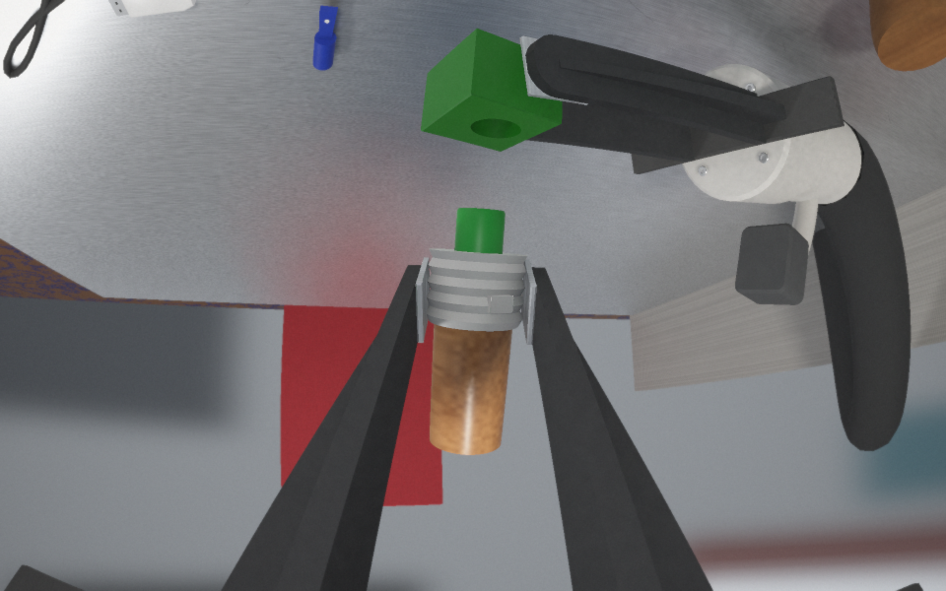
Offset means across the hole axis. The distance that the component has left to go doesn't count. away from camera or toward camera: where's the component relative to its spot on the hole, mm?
away from camera, 10 mm
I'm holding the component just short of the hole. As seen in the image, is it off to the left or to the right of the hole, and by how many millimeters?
To the left, 2 mm
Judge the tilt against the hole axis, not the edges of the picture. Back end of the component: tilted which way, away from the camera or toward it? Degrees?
Away from the camera, 10°
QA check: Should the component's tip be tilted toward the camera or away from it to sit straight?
The tip should be tilted 10° away from the camera.
